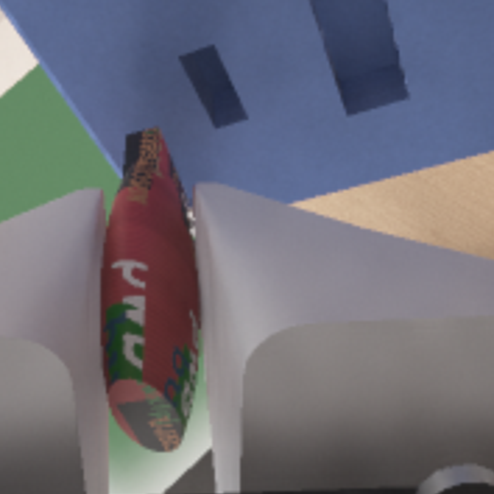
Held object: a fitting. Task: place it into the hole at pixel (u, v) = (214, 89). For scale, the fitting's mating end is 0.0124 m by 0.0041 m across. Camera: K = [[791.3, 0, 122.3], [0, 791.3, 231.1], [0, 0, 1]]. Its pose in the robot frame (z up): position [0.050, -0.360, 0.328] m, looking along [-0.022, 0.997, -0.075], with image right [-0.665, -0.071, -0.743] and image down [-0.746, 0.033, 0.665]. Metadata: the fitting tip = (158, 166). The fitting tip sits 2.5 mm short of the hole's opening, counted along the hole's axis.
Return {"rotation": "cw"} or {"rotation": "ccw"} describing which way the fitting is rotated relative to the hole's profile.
{"rotation": "cw"}
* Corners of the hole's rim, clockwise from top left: (177, 56), (214, 44), (249, 119), (215, 129)
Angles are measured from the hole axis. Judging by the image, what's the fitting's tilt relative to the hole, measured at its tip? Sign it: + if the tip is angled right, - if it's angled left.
2°
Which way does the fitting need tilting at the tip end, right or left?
Left
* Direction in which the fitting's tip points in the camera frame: [0.06, -0.70, 0.71]
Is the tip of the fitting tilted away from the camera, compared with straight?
Yes
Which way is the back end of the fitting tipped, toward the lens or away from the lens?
Toward the lens
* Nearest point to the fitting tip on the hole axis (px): (216, 104)
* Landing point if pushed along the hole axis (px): (158, 151)
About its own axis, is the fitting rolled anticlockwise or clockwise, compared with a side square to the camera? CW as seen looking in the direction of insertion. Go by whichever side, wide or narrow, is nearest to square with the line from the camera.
Anticlockwise
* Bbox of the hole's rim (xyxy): [177, 44, 249, 129]
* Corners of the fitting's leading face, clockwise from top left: (128, 134), (158, 126), (186, 196), (158, 202)
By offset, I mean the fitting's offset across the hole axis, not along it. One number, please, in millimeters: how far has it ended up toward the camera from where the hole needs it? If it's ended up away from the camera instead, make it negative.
-10.1 mm
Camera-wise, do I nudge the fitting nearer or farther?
nearer
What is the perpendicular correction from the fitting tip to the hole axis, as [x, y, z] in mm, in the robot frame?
[0.8, -9.2, -8.2]
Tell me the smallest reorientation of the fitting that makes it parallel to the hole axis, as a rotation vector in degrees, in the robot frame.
[-4, -3, -7]
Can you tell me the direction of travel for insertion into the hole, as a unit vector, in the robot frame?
[0.57, 0.57, -0.59]
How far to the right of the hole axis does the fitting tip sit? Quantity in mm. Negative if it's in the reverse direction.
-7.2
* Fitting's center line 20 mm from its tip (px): (152, 284)
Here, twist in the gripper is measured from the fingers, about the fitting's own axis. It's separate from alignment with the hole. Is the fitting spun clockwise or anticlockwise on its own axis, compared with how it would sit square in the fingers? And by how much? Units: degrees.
17° anticlockwise
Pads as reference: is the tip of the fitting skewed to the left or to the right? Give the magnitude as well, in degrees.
4° right
